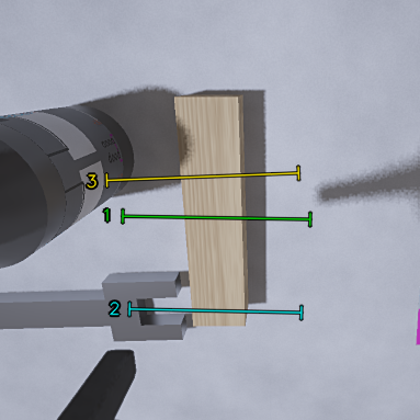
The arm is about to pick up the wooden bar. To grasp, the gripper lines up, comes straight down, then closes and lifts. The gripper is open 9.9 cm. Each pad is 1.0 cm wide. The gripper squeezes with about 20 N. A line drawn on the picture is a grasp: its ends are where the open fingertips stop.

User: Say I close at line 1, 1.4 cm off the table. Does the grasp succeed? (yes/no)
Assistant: yes
